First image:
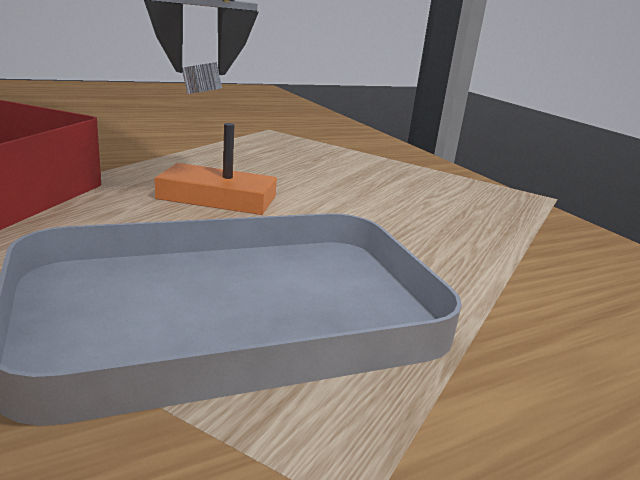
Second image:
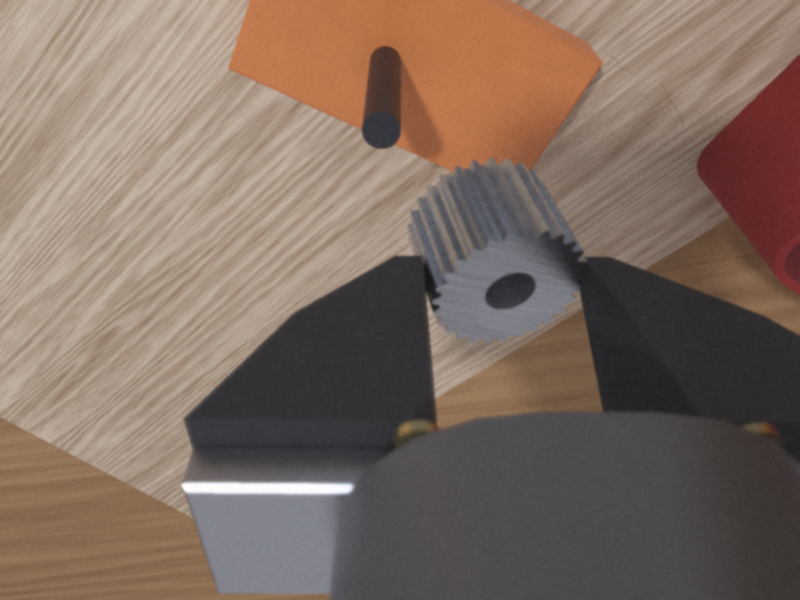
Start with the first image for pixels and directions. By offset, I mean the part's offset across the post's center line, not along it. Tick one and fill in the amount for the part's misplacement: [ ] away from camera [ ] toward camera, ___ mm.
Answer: Away from camera, 4.8 mm
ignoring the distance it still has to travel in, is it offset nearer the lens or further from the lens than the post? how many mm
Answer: further from the lens, 4.8 mm
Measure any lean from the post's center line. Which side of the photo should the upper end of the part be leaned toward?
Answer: The right.
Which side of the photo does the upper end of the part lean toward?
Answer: The left.
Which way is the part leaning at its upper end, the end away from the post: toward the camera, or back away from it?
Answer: Back away from it
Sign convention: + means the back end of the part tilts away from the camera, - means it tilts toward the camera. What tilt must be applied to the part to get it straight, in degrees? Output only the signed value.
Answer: -8
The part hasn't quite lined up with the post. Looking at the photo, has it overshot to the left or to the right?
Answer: It has overshot to the left.
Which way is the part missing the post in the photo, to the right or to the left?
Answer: It's missing it to the left.
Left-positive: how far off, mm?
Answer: 20.8 mm
